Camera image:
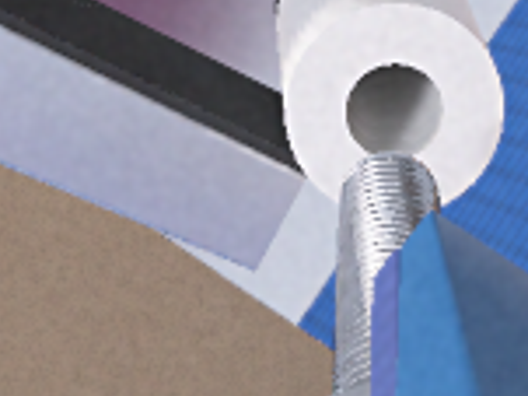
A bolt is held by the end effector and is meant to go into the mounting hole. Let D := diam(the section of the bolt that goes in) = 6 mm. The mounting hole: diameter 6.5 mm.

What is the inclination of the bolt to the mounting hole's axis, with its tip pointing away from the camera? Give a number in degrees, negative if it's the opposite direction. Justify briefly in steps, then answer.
Tip at x=389, y=196
10 mm back along its center line: x=389, y=268
If it were straight, that would be at x=401, y=252
The difference has a component of 13.4 px further from the camera
At about 17.18 px/mm, that's 13.4 / 17.18 = 0.8 mm
Its rear end leans asin(0.8 / 10) = 5° that way, so its tip points nearer to the camera
Answer: -5
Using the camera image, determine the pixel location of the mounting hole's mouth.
x=394, y=112
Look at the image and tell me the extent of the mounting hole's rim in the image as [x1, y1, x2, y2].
[345, 64, 443, 159]
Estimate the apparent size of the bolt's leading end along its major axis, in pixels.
98 px
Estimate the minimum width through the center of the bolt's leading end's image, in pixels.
91 px
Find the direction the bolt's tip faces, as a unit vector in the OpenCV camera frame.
[0.00, -0.50, 0.87]
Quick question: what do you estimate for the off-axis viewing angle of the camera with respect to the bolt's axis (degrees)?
23°
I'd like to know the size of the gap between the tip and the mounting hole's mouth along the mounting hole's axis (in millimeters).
17.8 mm
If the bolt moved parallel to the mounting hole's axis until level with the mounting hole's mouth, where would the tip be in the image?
x=371, y=113
